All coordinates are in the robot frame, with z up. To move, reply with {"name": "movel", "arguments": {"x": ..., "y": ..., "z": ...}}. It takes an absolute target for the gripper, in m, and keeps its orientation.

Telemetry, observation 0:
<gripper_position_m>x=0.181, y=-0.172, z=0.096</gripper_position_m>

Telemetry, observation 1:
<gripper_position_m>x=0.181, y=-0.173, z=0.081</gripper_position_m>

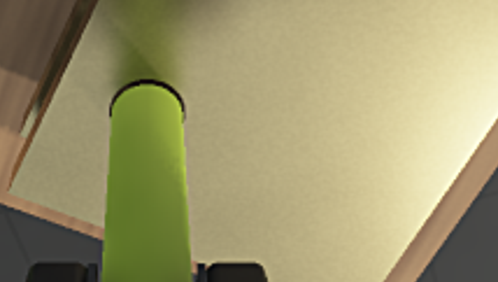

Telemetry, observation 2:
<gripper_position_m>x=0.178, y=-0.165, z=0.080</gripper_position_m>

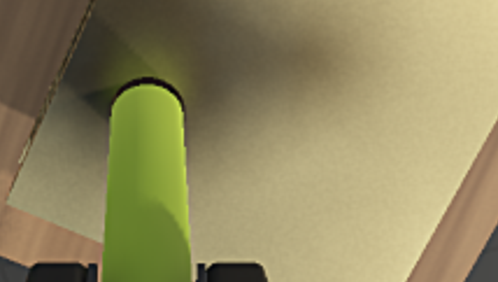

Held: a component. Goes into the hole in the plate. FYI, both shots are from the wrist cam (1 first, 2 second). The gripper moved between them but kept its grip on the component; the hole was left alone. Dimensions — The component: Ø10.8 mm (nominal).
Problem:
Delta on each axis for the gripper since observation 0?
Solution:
x=-0.003, y=0.007, z=-0.016
